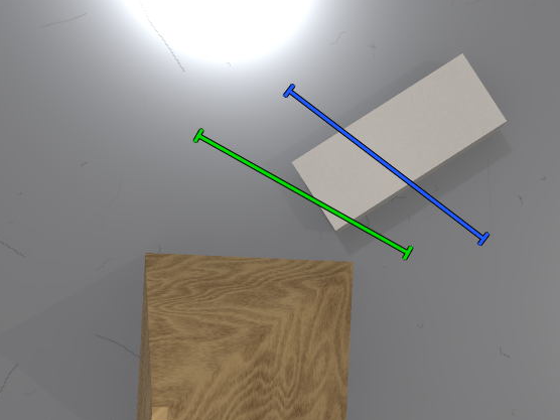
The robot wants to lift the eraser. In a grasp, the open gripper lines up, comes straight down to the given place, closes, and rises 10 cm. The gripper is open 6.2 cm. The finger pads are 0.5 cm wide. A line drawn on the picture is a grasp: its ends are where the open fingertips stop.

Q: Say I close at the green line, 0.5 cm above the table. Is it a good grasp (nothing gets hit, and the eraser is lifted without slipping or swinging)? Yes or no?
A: No
